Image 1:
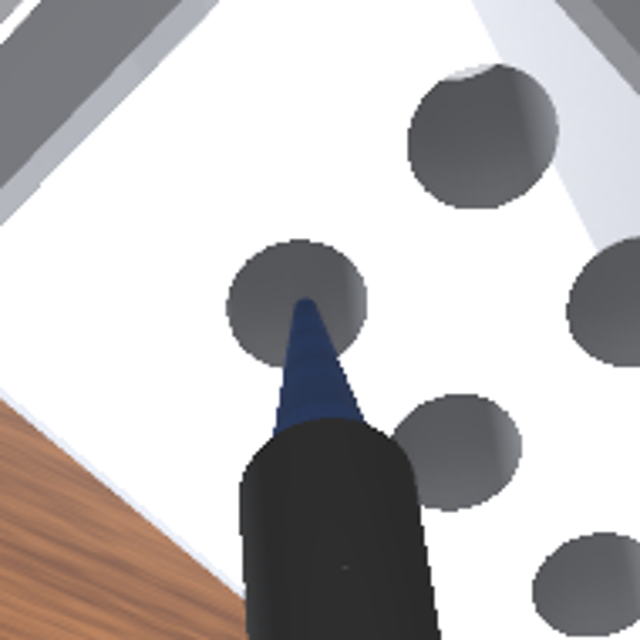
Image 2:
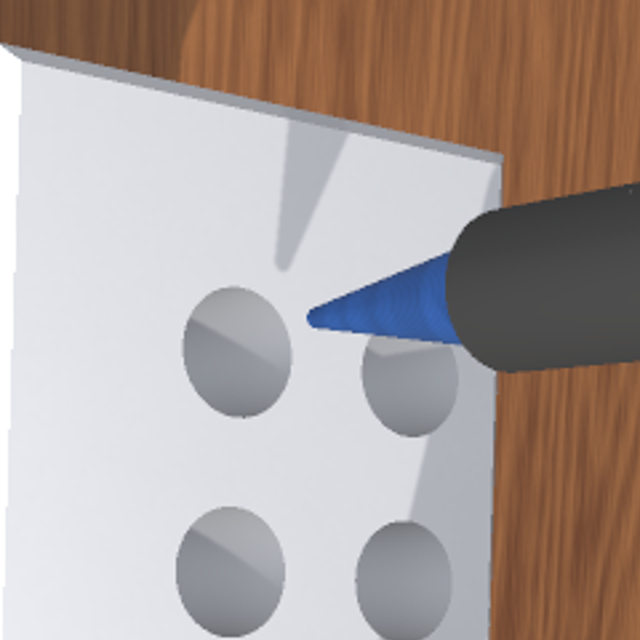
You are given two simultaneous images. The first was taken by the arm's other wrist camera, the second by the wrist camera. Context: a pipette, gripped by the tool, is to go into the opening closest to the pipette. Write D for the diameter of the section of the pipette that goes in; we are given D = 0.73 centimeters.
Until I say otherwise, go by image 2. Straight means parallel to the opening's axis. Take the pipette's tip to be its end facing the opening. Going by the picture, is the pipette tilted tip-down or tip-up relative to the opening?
tip-up
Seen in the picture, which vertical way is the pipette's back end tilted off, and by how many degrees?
Down, 2°
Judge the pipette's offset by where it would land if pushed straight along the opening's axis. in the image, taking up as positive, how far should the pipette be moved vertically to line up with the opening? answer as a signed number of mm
-1.4 mm
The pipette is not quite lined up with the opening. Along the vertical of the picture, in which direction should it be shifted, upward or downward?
Downward
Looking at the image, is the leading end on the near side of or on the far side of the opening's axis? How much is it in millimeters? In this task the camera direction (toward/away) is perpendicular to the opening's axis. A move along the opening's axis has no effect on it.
3.0 mm to the far side
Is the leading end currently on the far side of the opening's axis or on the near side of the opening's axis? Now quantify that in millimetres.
3.0 mm to the far side
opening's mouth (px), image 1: [297, 306]
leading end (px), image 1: [305, 308]
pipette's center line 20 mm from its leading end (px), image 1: [325, 485]
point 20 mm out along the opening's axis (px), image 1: [307, 469]
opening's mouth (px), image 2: [238, 352]
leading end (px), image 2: [315, 318]
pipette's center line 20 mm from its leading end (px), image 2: [496, 292]
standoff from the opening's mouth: 6.2 mm
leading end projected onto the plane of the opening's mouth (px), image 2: [266, 327]
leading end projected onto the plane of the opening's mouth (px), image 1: [302, 261]
